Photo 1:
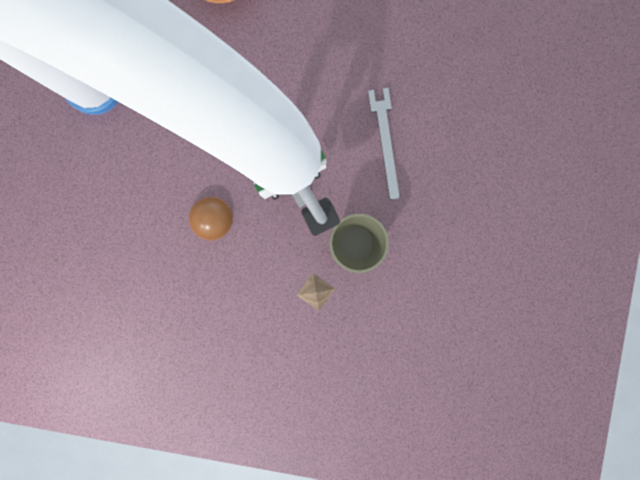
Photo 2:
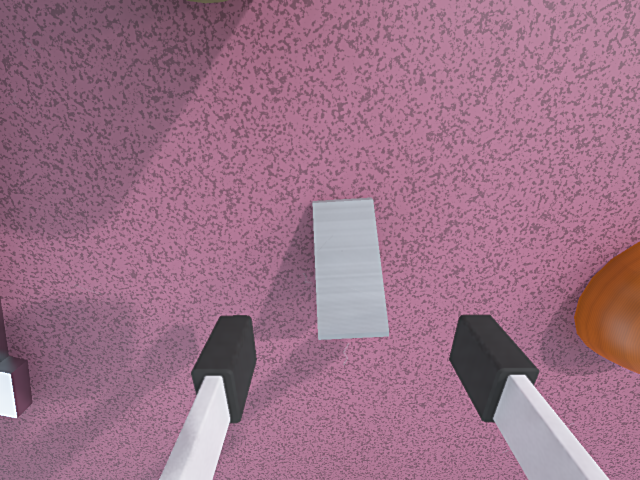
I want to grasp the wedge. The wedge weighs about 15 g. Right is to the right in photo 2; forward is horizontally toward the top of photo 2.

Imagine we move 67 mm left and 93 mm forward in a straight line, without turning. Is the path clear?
No.
